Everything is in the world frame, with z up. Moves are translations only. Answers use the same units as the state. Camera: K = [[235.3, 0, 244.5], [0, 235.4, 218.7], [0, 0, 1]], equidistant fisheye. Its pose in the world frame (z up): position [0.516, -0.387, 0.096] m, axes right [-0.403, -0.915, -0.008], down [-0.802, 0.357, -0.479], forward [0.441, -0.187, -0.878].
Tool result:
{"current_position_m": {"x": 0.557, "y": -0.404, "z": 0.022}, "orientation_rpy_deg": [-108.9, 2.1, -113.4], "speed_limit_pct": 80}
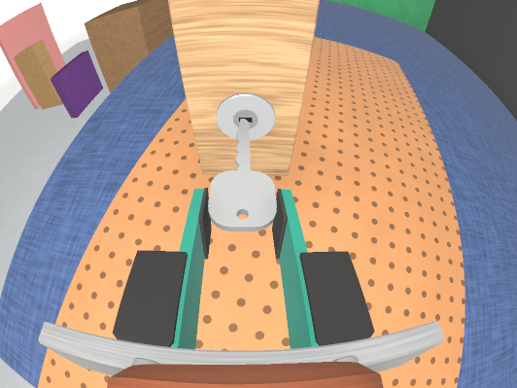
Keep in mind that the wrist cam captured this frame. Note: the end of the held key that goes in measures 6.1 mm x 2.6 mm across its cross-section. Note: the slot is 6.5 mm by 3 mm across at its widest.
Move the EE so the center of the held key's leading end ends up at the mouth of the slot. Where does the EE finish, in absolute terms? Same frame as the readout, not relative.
{"x": 0.558, "y": -0.406, "z": 0.021}
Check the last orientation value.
[-108.9, 2.1, -113.4]
